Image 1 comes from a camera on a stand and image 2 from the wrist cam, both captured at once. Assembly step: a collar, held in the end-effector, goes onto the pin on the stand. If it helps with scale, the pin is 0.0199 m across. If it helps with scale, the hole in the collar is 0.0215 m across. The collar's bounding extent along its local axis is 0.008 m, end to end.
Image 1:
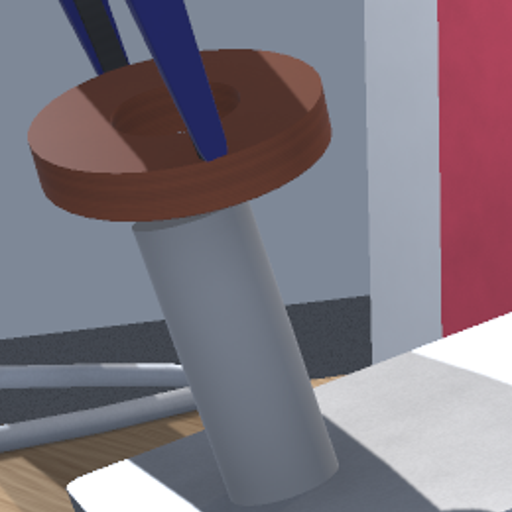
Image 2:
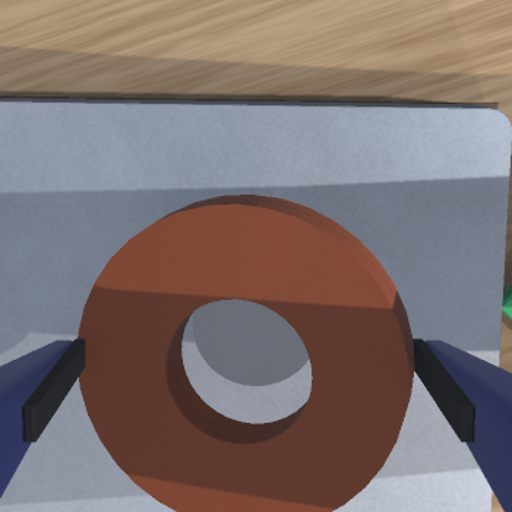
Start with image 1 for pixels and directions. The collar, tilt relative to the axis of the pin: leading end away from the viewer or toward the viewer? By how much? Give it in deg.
Away, 13°

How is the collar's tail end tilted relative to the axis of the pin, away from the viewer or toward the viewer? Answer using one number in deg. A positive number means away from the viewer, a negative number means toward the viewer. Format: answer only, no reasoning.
-13

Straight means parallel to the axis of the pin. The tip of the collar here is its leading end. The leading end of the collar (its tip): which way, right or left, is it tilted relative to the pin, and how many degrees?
Left, 5°

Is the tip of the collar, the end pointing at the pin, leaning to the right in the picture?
No

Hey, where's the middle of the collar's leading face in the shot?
(187, 156)

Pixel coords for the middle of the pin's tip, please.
(189, 210)

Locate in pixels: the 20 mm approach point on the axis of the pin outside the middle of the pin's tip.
(147, 93)

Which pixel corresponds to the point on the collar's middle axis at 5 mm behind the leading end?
(180, 128)

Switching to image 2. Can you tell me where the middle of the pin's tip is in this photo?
(256, 324)

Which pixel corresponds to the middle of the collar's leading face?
(251, 355)

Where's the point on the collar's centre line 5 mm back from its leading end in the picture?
(243, 365)

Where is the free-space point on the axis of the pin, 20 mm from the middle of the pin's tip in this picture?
(257, 358)

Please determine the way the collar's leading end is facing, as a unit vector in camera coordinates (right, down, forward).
[0.23, -0.22, 0.95]

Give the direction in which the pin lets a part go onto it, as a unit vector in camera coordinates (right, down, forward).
[0.00, -0.18, 0.98]

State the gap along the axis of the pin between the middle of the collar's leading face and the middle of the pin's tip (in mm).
8.5 mm

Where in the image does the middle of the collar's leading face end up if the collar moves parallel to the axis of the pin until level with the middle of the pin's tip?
(250, 340)

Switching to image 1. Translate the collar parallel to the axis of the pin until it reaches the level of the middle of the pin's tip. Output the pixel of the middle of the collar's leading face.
(204, 205)

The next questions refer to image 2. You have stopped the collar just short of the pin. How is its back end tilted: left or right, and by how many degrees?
Left, 13°

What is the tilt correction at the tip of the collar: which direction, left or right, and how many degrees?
Left, 13°
